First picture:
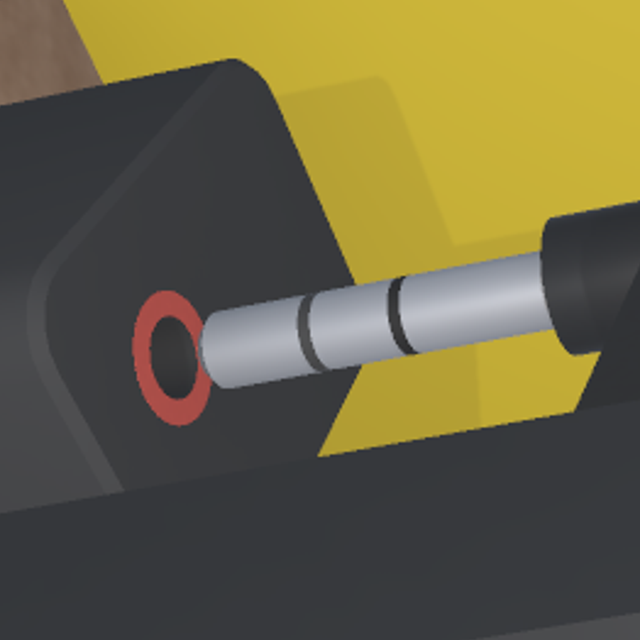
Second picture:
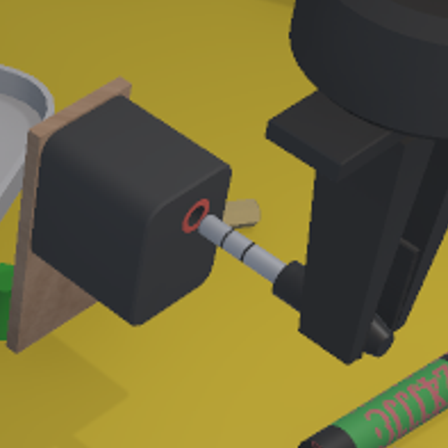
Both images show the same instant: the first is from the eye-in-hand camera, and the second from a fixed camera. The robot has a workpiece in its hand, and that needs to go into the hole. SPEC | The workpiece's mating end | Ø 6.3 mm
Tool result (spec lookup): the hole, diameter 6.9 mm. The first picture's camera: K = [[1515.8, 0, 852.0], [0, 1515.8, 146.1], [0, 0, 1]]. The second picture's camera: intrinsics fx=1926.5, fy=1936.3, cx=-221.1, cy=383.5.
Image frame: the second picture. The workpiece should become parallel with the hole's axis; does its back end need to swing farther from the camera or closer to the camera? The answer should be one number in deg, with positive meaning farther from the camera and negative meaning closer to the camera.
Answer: 0
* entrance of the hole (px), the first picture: (173, 357)
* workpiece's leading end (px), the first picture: (212, 352)
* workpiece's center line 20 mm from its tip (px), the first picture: (445, 308)
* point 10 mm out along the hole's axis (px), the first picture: (289, 336)
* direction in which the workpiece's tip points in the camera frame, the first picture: [-0.98, 0.19, 0.10]
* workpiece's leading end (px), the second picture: (203, 222)
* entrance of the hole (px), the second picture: (195, 215)
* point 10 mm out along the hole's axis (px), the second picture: (222, 233)
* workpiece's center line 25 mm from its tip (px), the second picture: (271, 268)
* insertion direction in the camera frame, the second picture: [-0.64, -0.56, 0.54]
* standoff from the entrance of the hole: 3 mm
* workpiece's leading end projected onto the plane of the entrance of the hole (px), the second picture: (195, 216)
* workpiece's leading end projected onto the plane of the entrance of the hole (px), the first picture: (175, 358)
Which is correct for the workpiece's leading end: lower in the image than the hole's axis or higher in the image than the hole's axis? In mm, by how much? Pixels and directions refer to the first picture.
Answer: 0 mm
